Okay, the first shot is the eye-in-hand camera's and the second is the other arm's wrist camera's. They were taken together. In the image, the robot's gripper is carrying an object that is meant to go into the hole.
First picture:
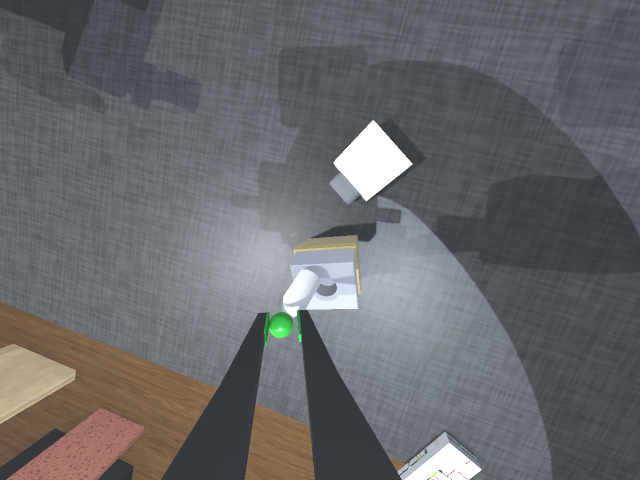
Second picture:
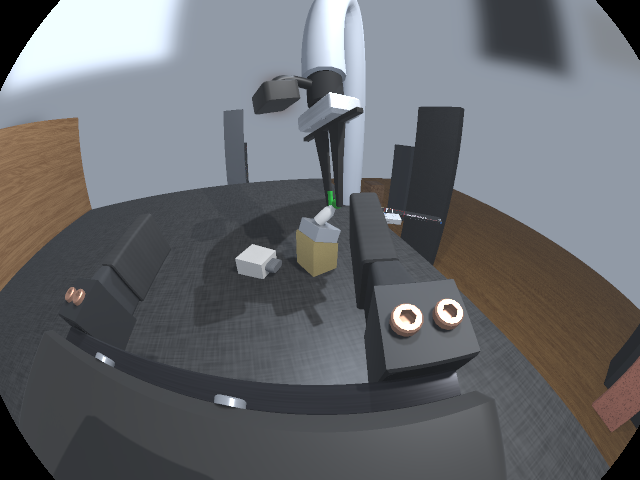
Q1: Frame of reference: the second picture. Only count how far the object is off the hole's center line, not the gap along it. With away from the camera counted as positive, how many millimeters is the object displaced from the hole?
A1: -12.2 mm
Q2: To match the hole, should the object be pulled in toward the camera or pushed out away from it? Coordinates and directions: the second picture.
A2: Pushed out
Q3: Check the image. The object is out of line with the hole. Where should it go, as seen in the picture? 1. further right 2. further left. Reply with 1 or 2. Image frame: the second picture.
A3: 1
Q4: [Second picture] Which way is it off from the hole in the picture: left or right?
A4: Left
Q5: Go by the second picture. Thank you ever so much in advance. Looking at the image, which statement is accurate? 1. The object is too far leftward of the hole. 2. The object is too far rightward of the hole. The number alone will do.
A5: 1
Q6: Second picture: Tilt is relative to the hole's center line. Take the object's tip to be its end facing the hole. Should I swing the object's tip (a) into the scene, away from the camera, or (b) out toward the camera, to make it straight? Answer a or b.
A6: b
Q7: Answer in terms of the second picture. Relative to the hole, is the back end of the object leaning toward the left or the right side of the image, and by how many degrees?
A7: Toward the right side, 28 degrees
